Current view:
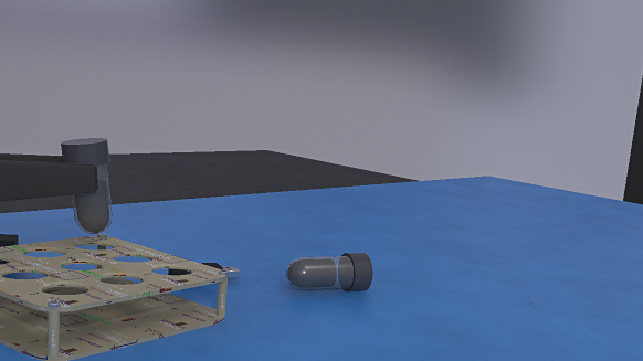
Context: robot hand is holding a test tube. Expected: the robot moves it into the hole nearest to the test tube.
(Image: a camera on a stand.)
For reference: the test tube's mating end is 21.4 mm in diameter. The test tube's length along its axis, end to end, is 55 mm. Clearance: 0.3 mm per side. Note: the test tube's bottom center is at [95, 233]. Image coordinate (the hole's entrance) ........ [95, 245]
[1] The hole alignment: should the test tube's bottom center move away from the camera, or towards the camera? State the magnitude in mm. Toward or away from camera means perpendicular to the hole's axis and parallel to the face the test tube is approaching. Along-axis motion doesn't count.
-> Hard to tell from this view: somewhere between 0 mm and 13 mm away. I'd look again from closer, or from another side.
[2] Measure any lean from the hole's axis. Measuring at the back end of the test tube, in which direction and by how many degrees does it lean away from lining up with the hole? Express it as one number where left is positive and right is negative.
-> +8°
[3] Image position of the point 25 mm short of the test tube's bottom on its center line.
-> [90, 191]
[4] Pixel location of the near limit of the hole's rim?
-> [95, 249]
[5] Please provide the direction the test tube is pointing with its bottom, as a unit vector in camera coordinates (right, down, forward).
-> [0.03, 0.96, 0.27]
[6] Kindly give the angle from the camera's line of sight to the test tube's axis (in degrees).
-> 77
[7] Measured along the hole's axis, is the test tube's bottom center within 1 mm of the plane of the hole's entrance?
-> No
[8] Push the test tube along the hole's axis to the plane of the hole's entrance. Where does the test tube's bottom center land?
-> [95, 247]
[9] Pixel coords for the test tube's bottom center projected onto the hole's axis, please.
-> [95, 231]
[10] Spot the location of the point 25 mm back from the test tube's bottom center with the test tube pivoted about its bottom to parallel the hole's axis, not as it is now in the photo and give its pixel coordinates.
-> [96, 191]
